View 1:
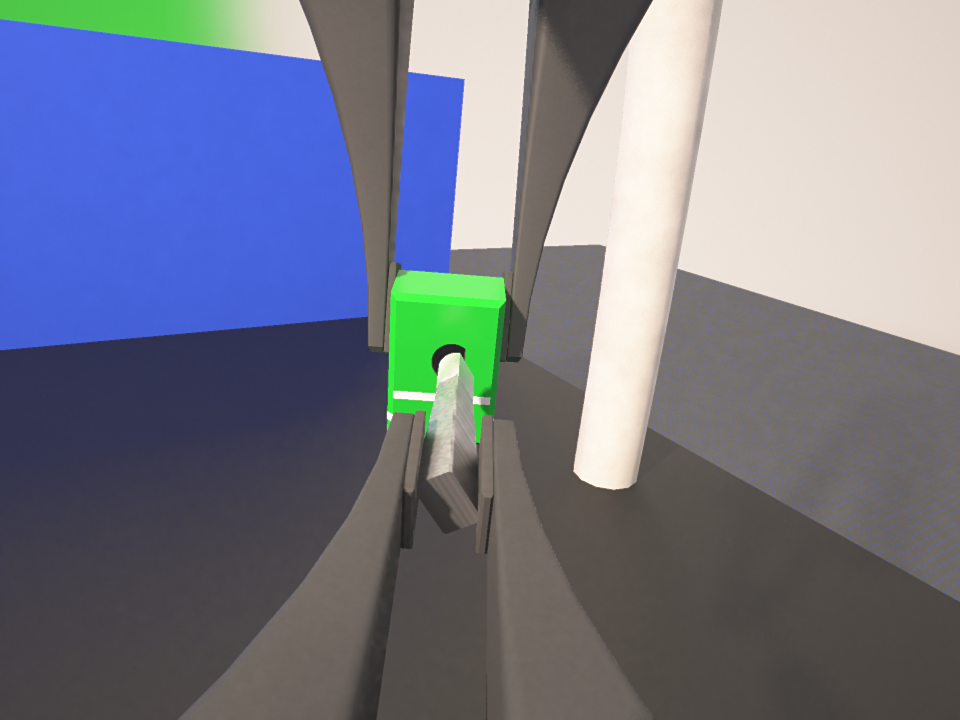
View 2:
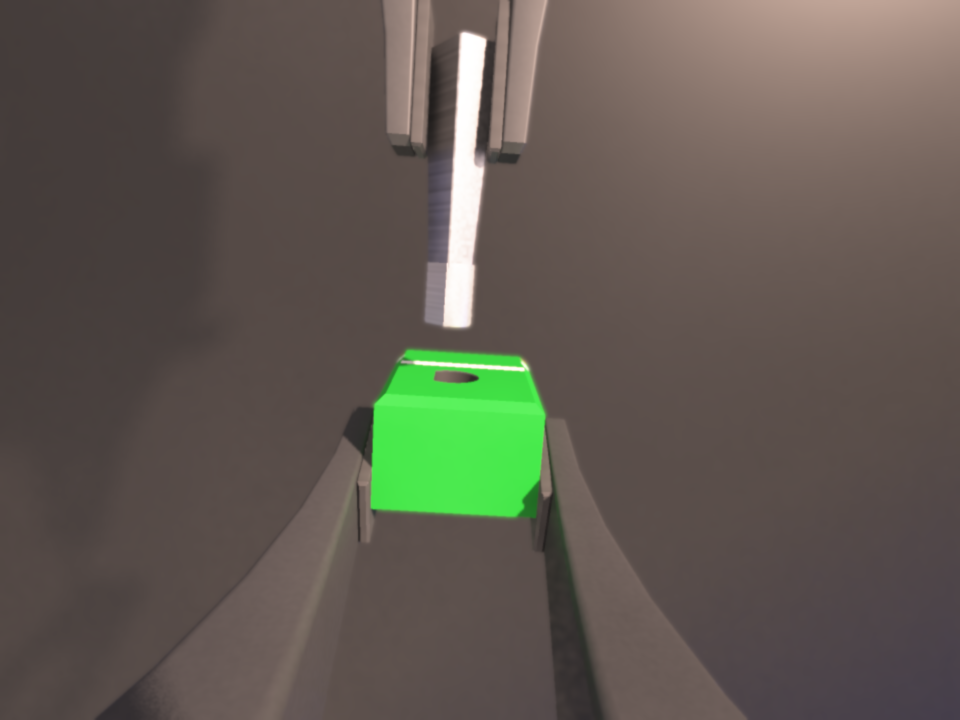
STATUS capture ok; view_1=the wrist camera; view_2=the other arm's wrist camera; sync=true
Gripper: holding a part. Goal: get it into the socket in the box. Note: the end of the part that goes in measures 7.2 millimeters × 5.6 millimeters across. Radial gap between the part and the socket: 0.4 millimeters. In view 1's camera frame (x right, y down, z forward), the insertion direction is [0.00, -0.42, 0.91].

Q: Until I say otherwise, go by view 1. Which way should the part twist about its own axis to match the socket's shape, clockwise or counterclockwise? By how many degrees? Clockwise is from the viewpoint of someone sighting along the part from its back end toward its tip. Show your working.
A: Across its tip, its midline runs from (444, 373) to (470, 362)
Matched to the socket, that would run from (442, 367) to (472, 369)
So it's rolled about 31° counterclockwise
Answer: 31° clockwise
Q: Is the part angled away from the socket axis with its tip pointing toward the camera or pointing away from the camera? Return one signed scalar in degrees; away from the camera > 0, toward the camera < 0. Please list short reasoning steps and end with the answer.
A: Tip at (457, 368)
30 mm back along its center line: (450, 466)
If it were straight, that would be at (451, 453)
The difference has a component of 13.0 px away from the camera
At about 5.59 px/mm, that's 13.0 / 5.59 = 2.3 mm
Its back end leans asin(2.3 / 30) = 4° that way, so its tip points toward the camera
Answer: -4
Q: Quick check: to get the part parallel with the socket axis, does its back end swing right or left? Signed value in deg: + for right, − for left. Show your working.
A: Tip at (457, 368)
30 mm back along its center line: (450, 466)
If it were straight, that would be at (451, 453)
The difference has a component of 0.3 px left
At about 6.6 px/mm, that's 0.3 / 6.6 = 0.0 mm
Its back end leans asin(0.0 / 30) = 0° that way
Answer: 0
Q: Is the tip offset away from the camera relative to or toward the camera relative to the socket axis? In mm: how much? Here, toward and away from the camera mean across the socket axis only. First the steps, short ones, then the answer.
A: View 1: tip at (457, 368), socket at (451, 362)
View 2: tip at (446, 324), socket at (451, 376)
Let g be the gap along the axis, d the offset away from view 1's camera, and s the offset to the right in view 1
s ≈ 1.2 mm
In view 1 it looks 1.0 mm out along the axis: 0.42 g + 0.91 d - 0.01 s = 1.0
In view 2 it looks 7.5 mm out along the axis: 0.97 g + 0.23 d + 0.01 s = 7.5
Solving: g = 8.4 mm, d = -2.8 mm
Answer: 2.8 mm toward
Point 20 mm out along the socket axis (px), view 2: (459, 243)
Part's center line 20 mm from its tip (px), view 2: (454, 184)
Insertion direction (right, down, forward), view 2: [-0.07, 0.98, 0.20]
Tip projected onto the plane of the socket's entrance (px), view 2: (442, 380)
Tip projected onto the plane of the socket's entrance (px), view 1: (458, 350)
